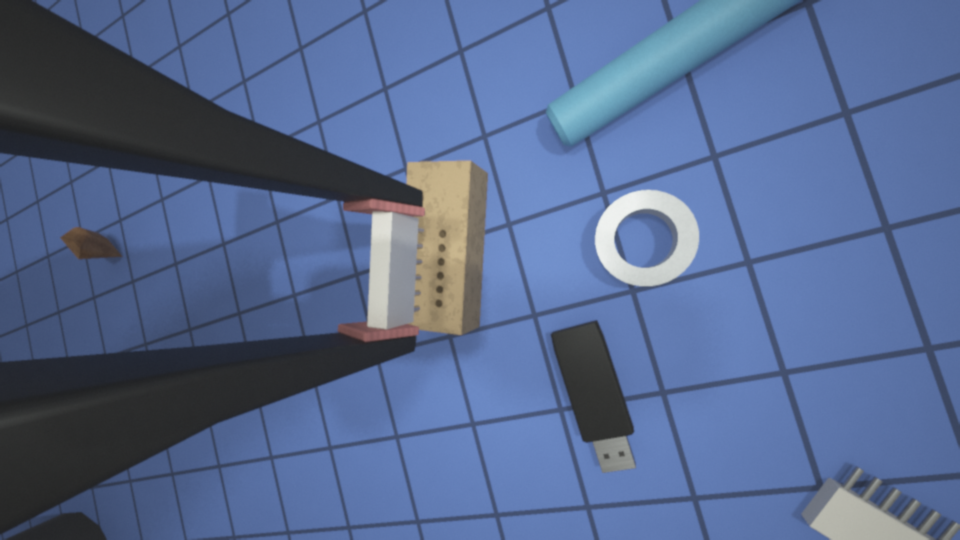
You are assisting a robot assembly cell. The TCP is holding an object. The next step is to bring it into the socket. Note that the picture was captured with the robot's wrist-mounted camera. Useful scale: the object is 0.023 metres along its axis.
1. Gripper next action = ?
It's lined up and straight, so guide it straight in.
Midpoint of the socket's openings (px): (440, 268)
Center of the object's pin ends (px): (419, 269)
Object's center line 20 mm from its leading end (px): (385, 270)
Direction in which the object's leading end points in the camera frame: [0.31, -0.02, 0.95]
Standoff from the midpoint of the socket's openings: 16 mm
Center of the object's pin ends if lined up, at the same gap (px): (419, 269)
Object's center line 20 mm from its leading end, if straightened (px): (385, 270)
